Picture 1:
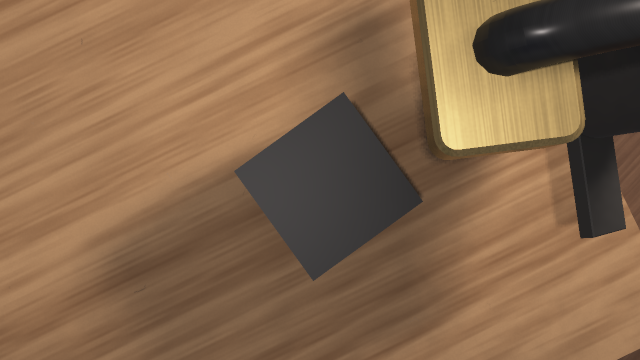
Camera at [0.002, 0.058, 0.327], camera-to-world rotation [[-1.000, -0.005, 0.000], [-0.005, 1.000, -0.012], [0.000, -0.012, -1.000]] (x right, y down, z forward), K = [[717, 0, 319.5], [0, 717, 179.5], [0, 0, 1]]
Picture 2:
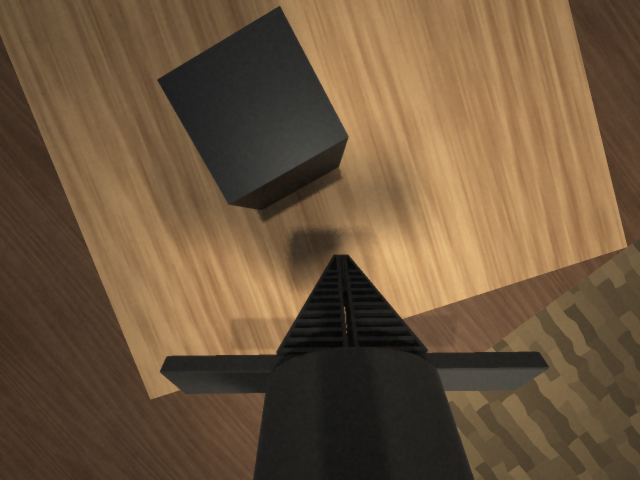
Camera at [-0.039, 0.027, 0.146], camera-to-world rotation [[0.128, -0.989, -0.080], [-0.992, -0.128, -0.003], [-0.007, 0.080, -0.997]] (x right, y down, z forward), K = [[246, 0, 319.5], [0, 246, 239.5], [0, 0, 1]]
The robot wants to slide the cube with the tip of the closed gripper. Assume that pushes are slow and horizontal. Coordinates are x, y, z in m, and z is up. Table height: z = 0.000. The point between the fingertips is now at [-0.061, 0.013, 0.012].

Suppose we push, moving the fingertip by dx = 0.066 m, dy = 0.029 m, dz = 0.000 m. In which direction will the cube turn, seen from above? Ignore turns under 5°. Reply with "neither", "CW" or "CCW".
CCW

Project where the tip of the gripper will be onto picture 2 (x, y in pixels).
[303, 134]

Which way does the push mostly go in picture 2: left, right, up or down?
up
